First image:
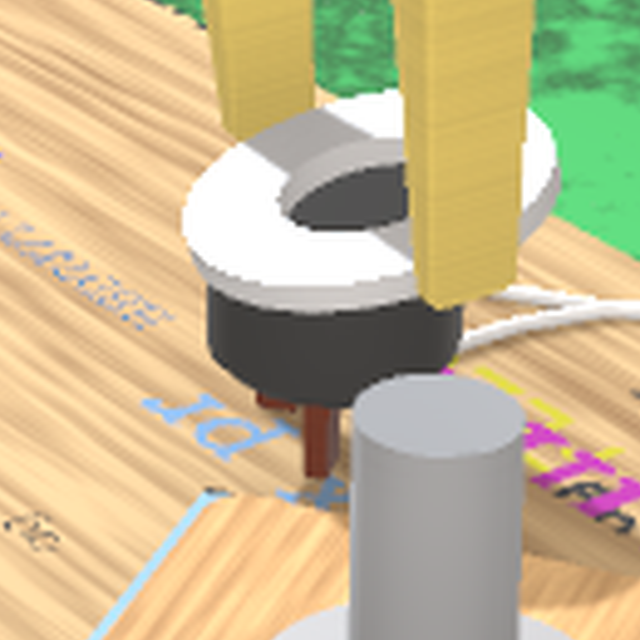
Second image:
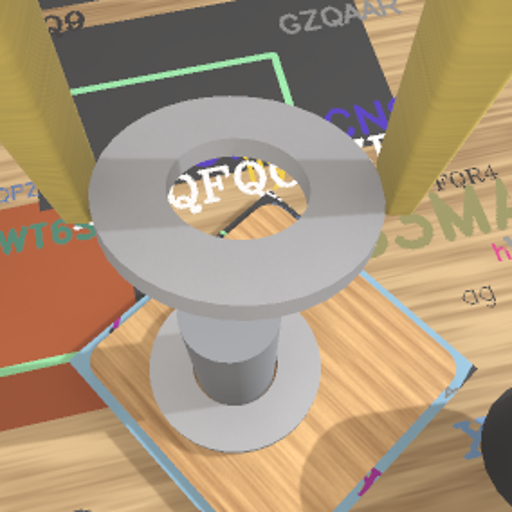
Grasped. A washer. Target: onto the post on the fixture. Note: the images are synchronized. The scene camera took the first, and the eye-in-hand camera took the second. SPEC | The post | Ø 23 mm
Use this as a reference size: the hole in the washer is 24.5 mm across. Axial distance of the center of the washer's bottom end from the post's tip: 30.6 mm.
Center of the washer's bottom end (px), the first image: [374, 211]
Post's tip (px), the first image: [438, 414]
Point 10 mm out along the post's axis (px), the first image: [440, 347]
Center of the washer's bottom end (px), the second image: [237, 203]
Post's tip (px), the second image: [229, 312]
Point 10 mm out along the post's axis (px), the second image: [227, 294]
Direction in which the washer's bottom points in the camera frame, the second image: [-0.05, 0.58, 0.82]
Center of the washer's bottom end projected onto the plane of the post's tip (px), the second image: [241, 275]
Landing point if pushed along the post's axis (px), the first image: [370, 418]
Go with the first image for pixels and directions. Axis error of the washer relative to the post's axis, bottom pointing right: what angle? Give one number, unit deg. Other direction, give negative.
14
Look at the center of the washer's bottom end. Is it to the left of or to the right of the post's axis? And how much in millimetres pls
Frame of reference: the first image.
9.0 mm left
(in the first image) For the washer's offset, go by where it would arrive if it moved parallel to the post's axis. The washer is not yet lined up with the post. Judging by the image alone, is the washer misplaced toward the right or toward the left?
Toward the left
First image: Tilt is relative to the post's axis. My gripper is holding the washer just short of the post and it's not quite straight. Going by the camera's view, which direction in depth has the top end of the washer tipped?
Toward the camera
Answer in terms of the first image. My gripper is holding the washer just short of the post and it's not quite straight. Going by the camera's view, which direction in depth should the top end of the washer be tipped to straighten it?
Away from the camera
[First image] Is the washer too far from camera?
No
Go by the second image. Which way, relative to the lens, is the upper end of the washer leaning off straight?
Away from the lens
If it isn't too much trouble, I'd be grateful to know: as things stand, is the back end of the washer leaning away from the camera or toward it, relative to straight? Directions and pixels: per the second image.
Away
